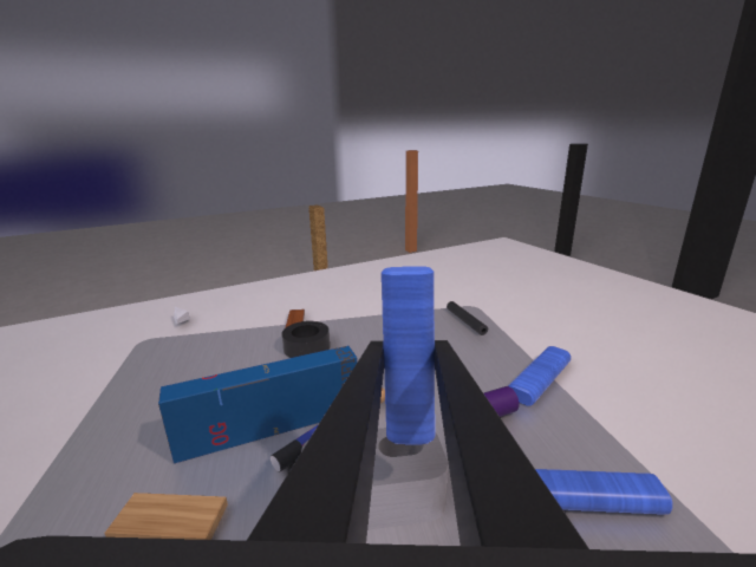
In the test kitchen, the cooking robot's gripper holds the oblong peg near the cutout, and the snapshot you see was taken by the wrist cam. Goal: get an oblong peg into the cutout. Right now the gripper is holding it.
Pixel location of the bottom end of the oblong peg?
x=410, y=437
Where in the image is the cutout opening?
x=400, y=445
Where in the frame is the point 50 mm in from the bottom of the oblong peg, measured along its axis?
x=408, y=324
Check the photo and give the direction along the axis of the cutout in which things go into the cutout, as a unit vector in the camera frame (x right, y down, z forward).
[0.02, 0.93, 0.36]
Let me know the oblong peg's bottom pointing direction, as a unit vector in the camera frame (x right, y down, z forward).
[0.03, 0.98, 0.21]
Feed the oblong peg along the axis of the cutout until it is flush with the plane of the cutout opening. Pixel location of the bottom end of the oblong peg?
x=410, y=491
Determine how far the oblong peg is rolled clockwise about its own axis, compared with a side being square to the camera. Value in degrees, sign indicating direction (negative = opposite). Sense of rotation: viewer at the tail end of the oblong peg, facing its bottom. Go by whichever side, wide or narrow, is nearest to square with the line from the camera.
0.0
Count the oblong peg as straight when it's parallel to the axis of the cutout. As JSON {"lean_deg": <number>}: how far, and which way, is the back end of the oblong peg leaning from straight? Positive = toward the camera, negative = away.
{"lean_deg": -9.0}
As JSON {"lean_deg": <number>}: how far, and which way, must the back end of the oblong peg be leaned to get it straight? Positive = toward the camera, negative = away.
{"lean_deg": 9.0}
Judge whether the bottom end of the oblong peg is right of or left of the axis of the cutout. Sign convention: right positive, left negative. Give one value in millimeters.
4.5
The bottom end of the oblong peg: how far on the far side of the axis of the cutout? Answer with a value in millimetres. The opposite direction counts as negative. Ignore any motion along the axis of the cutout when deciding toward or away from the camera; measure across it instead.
-28.5
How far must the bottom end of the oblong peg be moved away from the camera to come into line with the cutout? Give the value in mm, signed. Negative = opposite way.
28.5
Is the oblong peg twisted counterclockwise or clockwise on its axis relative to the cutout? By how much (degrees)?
clockwise, 10.9°
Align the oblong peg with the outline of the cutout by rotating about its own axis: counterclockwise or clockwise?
counterclockwise
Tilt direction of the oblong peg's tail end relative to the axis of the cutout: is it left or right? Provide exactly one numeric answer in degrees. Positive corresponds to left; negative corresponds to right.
1.5
